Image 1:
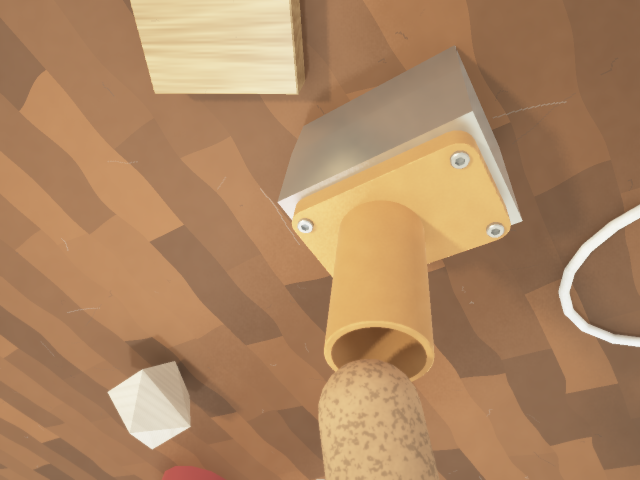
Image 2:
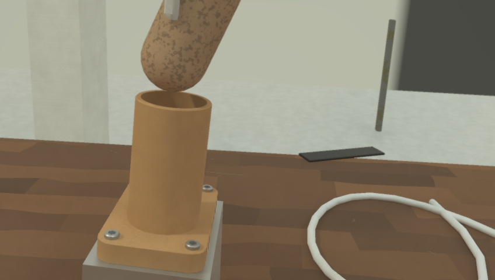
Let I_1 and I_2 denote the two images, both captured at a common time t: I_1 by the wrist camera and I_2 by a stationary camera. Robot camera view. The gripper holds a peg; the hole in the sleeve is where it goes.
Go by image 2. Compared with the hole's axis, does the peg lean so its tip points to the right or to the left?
Left
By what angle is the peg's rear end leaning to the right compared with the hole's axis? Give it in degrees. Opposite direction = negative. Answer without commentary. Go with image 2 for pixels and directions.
20
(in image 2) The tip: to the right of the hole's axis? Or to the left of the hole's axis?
Left
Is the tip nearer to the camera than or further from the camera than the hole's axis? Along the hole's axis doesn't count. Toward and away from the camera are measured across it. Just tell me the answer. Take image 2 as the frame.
Nearer
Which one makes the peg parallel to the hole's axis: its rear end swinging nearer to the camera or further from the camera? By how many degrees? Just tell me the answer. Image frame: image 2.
1 deg nearer
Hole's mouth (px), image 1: [378, 357]
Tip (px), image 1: [360, 362]
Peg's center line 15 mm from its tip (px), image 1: [371, 422]
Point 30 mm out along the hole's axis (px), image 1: [375, 469]
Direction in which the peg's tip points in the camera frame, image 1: [-0.13, -0.82, 0.56]
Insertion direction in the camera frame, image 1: [0.11, -0.66, 0.75]
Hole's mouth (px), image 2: [174, 99]
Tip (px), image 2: [160, 87]
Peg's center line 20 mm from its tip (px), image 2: [183, 40]
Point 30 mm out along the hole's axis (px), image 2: [181, 21]
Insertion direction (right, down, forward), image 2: [-0.13, 0.94, 0.31]
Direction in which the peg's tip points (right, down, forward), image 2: [-0.45, 0.86, 0.23]
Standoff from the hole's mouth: 4.5 mm
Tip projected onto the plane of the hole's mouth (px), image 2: [159, 98]
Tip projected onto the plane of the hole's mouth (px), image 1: [361, 348]
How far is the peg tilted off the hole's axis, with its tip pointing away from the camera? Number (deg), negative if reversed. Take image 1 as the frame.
-15
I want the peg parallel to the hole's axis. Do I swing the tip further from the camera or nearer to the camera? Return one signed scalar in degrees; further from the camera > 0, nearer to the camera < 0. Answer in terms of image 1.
15
